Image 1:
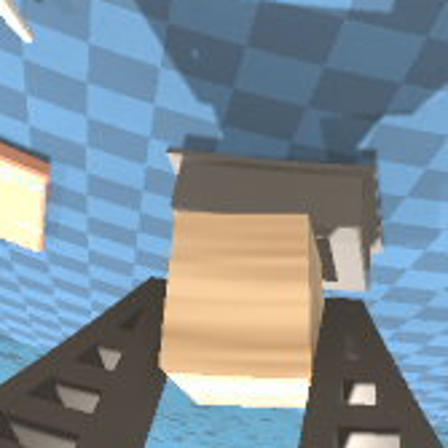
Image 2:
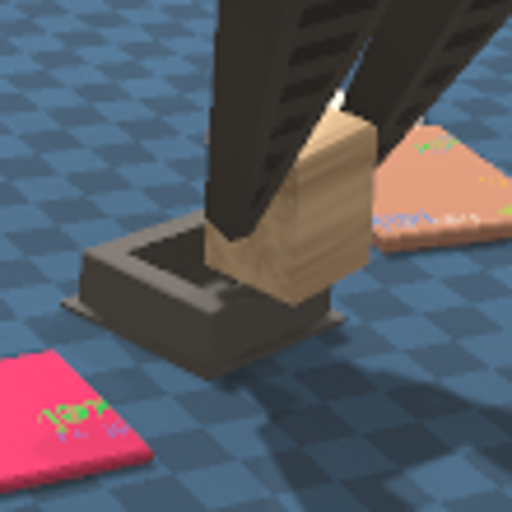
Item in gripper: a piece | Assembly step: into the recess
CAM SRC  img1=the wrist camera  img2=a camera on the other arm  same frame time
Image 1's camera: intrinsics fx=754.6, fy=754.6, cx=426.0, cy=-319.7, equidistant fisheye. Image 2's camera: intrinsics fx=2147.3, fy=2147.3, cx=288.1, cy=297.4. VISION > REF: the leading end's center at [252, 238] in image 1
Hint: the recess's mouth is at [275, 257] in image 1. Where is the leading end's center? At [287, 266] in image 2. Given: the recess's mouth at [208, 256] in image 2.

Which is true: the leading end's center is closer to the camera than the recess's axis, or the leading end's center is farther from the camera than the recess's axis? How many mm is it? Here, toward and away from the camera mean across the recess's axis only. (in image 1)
Closer, 15.1 mm
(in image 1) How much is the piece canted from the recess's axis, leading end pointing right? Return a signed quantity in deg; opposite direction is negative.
-6
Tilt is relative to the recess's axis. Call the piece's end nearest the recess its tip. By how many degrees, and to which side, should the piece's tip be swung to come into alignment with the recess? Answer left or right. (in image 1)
6 degrees, right
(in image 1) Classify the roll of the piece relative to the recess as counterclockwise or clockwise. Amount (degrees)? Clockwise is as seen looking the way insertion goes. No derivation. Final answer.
Counterclockwise, 1°
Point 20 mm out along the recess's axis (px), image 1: [260, 369]
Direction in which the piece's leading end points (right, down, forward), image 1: [-0.10, -0.38, 0.92]
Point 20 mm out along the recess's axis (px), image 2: [218, 136]
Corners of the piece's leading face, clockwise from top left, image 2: [210, 267], [283, 229], [364, 266], [293, 306]
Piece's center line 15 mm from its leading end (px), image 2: [290, 178]
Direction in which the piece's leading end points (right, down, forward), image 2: [-0.03, 0.86, 0.51]
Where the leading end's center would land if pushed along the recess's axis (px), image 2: [285, 290]
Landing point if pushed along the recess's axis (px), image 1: [256, 215]
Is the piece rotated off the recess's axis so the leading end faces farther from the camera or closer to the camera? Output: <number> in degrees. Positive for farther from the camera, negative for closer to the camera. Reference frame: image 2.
5
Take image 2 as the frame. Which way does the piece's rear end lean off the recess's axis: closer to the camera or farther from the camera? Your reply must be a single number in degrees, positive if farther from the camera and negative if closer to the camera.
-5
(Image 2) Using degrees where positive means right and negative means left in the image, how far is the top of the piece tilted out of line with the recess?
-3°
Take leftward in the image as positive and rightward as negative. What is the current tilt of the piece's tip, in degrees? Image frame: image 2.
-3°
